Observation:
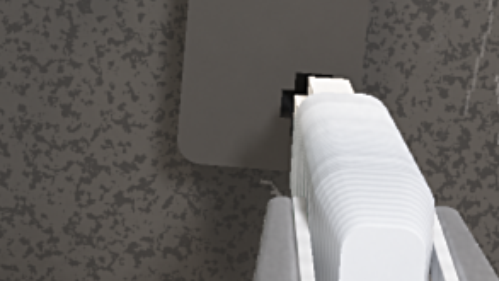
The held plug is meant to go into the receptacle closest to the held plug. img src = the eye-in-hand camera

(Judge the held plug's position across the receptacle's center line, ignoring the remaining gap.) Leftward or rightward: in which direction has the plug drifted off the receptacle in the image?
Rightward
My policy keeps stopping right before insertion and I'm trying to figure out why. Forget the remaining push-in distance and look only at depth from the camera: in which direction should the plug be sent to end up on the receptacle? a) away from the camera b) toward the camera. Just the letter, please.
a
